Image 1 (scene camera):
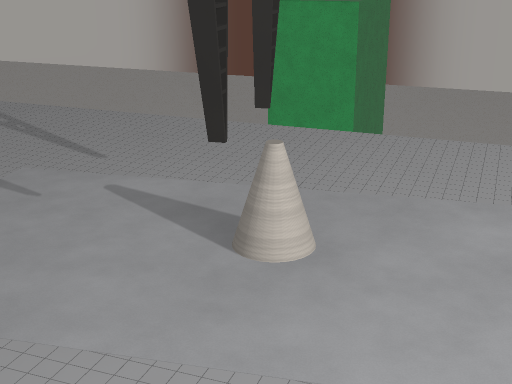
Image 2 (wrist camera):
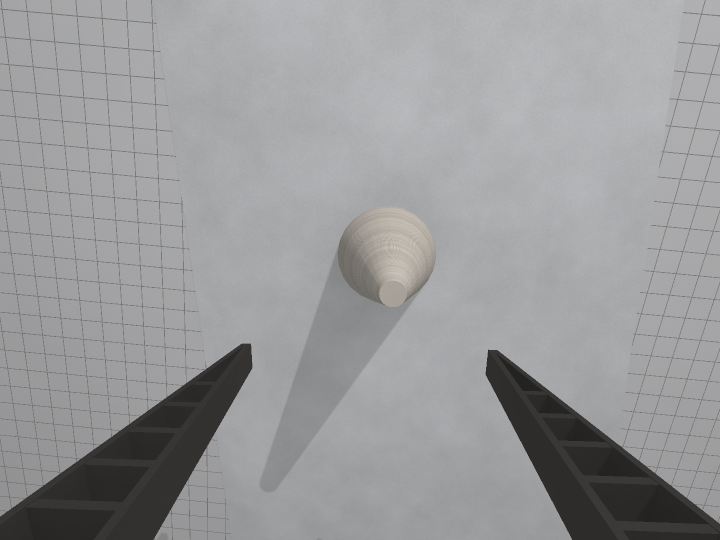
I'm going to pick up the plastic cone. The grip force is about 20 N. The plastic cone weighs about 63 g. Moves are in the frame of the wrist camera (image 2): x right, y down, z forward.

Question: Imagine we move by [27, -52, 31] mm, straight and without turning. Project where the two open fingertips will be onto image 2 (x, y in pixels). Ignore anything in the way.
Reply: [328, 231] and [523, 235]

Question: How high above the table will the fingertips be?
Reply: 35 mm

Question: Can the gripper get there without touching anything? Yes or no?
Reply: Yes
